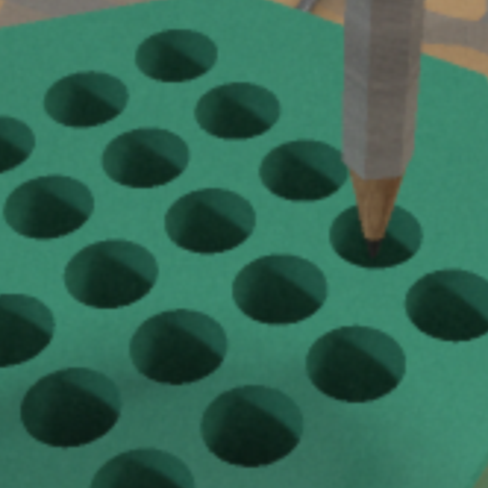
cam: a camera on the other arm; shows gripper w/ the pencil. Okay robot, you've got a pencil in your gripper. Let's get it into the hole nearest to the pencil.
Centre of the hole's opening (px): [355, 363]
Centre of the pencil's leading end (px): [372, 255]
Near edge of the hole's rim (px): [353, 402]
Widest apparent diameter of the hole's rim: 101 px
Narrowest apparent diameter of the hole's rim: 77 px
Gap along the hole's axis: 23 mm
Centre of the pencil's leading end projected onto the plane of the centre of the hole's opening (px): [368, 349]
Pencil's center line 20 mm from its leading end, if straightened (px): [377, 156]

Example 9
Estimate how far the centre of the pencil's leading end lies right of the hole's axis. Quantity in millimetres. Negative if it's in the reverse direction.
2

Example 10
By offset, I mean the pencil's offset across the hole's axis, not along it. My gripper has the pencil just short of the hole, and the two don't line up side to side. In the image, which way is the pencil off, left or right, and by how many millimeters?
Right, 2 mm

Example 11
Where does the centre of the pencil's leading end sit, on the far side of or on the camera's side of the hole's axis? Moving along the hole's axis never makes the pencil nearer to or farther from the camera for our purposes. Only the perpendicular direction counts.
Far side

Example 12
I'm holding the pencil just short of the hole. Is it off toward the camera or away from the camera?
It's off away from the camera.
